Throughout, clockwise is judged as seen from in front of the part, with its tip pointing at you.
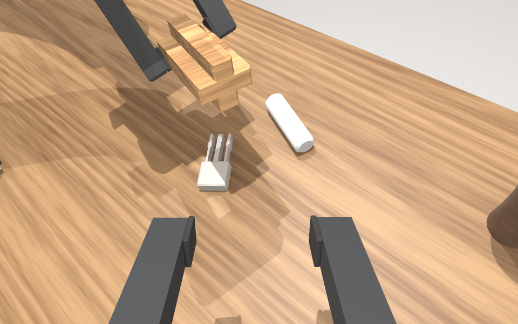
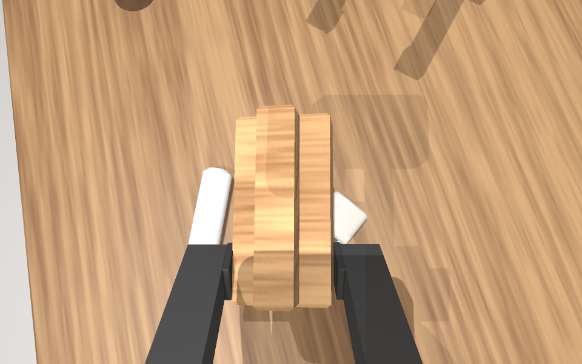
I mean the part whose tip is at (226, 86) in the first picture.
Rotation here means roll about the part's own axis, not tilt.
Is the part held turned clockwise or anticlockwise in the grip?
Clockwise

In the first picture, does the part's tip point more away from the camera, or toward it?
Toward
